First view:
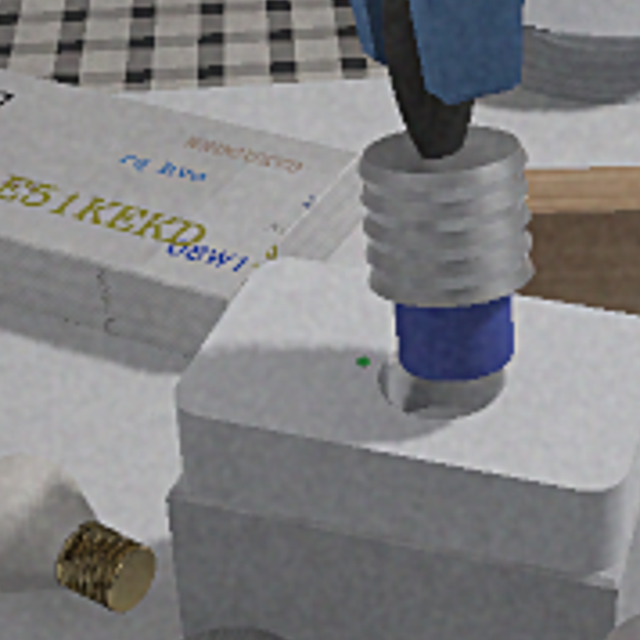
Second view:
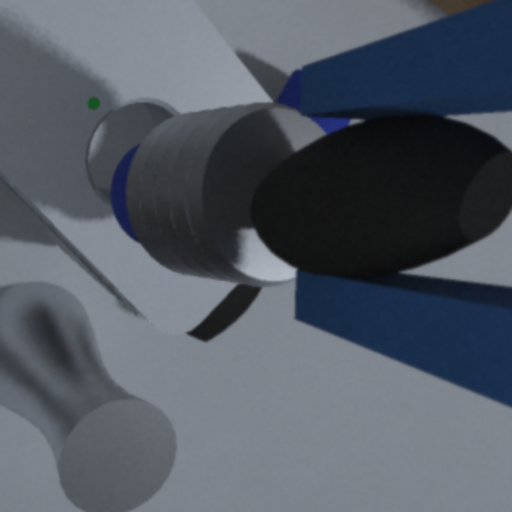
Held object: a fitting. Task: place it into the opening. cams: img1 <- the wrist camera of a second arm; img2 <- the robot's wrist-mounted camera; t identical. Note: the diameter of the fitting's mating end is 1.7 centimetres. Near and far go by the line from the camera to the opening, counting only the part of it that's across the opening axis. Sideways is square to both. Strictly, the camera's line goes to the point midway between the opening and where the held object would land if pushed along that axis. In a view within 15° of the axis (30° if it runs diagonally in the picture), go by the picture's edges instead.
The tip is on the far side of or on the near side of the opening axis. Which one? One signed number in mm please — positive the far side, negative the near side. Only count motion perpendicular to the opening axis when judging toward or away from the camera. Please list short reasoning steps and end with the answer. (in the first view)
The first view: tip at [457, 357], opening at [441, 377]
The second view: tip at [156, 193], opening at [140, 156]
Let g be the gap along the axis, d the offset away from the first view's camera, and s the offset to the right in the first view
s ≈ 2.2 mm
In the first view it looks 2.8 mm out along the axis: 0.77 g + 0.63 d = 2.8
In the second view it looks 4.1 mm across the axis (down is positive): -1.0 d + 0.04 s = 4.1
Solving: g = 6.9 mm, d = -4.0 mm
So: -4.0

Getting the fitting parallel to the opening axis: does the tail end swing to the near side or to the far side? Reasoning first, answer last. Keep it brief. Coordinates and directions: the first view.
If it were straight, the fitting would be seen about 51° from end-on
It's seen about 65° from end-on
Its tail end leans 65 - 51 = 14° to the far side, so its tip points to the near side
So: near side

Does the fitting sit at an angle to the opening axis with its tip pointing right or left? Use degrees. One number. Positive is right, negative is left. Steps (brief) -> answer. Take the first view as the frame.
Tip at [457, 357]
30 mm back along its center line: [442, 159]
If it were straight, that would be at [457, 181]
The difference has a component of 14.9 px left
At about 7.29 px/mm, that's 14.9 / 7.29 = 2.0 mm
Its tail end leans asin(2.0 / 30) = 4° that way, so its tip points right
So: +4

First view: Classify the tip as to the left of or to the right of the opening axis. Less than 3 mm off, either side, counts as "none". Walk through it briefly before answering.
Tip at [457, 357], opening at [441, 377]
Gap along the axis ≈ 6.9 mm
Pushed straight in, it lands at [456, 394]
Its miss has a component of 15.0 px right
Scale that way ≈ 6.75 px/mm
Offset = 15.0 / 6.75 = 2.2 mm
So: none
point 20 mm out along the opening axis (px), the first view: [441, 267]
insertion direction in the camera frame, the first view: [-0.02, 0.86, 0.52]
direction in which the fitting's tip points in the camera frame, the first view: [0.06, 0.95, 0.30]
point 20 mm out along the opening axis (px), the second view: [197, 185]
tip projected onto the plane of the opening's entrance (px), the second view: [138, 183]
